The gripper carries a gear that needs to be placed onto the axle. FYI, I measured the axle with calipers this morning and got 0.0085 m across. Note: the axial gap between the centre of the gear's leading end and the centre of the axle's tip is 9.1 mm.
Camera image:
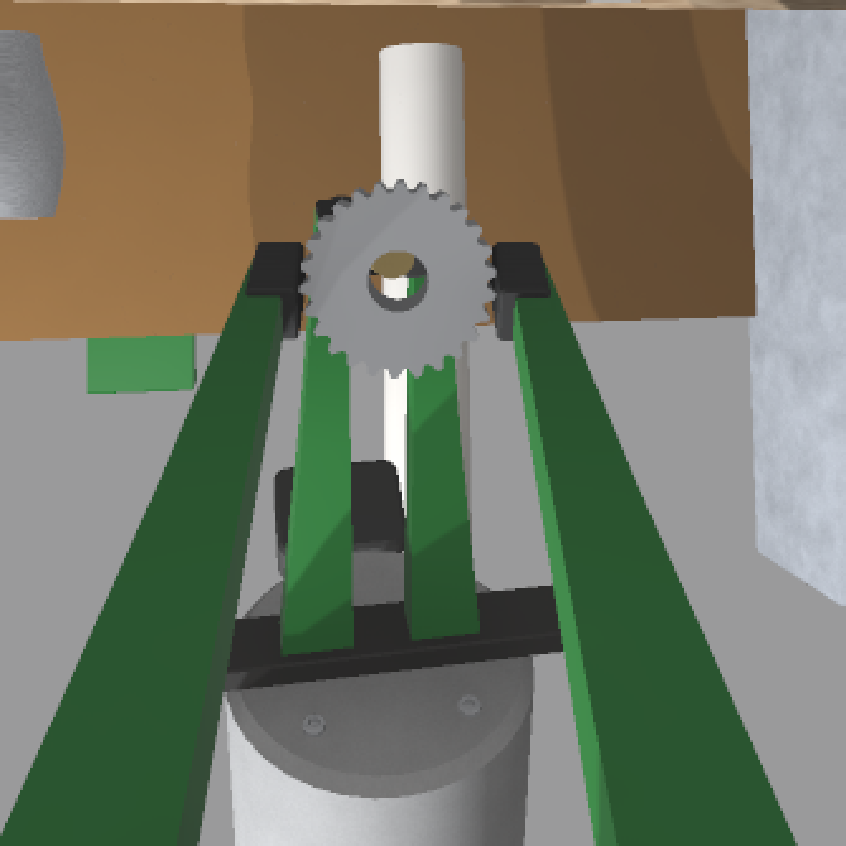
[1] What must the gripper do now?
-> Tilt the gear's back end 9.7 degrees to the right, pivoting on its leading end. Move the gear 1 mm toward the top of the picture. Then push it straight on.
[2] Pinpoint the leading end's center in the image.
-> [397, 270]
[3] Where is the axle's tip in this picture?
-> [392, 256]
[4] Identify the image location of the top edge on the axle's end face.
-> [392, 233]
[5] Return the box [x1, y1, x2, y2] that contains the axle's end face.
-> [370, 233, 414, 278]
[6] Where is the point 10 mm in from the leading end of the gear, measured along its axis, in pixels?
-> [397, 278]
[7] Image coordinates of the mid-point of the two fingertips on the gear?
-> [397, 266]
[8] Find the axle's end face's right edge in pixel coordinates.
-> [414, 255]
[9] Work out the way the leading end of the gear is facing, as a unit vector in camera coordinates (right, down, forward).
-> [0.02, -0.04, 1.00]
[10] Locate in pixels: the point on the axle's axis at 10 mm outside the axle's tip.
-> [401, 262]
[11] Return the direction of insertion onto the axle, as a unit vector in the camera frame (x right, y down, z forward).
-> [-0.15, -0.03, 0.99]
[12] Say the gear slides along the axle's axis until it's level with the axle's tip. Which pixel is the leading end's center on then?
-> [389, 264]
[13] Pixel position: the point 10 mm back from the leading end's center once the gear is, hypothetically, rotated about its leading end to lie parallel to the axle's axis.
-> [408, 278]
